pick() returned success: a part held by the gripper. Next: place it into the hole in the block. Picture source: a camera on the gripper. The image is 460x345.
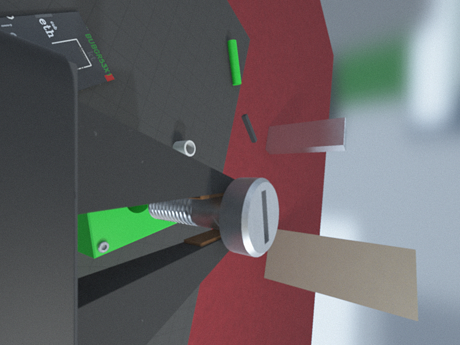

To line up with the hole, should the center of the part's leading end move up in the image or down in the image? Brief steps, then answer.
Tip at (159, 204), hole at (138, 198)
Gap along the axis ≈ 23.0 mm
Pushed straight in, it lands at (138, 201)
Its miss has a component of 3.4 px down in the image
Scale that way ≈ 1.39 px/mm
Offset = 3.4 / 1.39 = 2.4 mm
=> up
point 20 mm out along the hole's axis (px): (156, 200)
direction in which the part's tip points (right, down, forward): [-0.83, 0.00, 0.56]
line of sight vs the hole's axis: 35 degrees
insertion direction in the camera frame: [-0.83, 0.00, 0.56]
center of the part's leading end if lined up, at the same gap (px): (159, 200)
